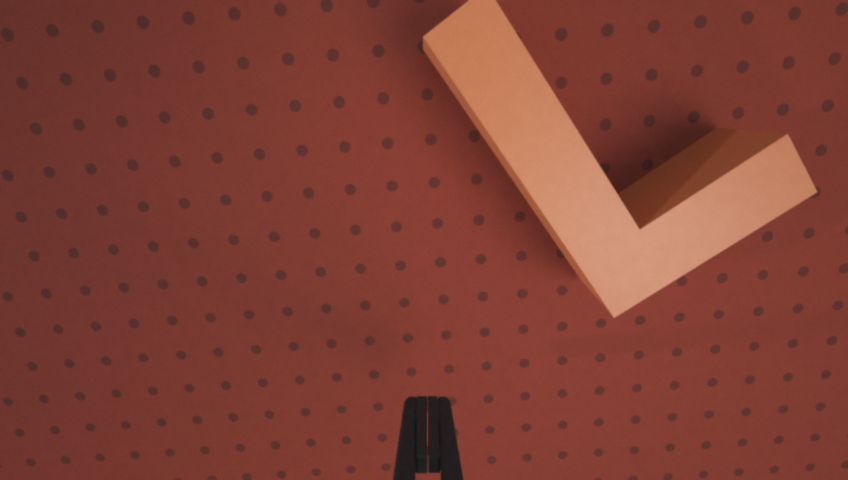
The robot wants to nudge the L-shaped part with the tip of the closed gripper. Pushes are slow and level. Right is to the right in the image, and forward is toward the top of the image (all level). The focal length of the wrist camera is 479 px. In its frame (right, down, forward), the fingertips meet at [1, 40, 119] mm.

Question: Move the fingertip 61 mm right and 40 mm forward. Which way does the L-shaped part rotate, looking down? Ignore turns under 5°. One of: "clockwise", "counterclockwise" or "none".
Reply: counterclockwise

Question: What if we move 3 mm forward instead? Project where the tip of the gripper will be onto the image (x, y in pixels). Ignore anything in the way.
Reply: [427, 390]
